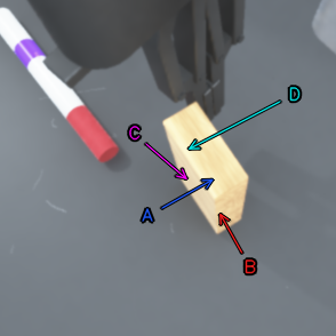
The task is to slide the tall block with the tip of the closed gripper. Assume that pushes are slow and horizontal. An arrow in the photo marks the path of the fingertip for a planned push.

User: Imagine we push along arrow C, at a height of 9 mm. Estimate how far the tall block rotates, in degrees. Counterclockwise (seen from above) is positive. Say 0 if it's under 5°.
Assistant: 0
